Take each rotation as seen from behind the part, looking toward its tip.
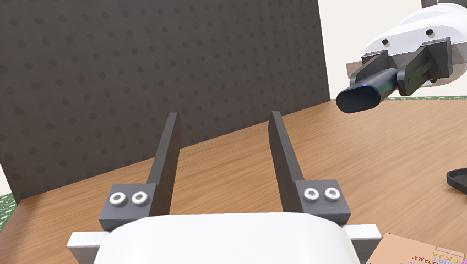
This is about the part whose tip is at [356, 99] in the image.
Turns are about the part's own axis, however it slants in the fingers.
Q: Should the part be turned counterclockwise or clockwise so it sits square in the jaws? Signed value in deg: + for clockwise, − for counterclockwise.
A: -10
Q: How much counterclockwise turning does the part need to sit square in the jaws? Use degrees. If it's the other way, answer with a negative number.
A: 10
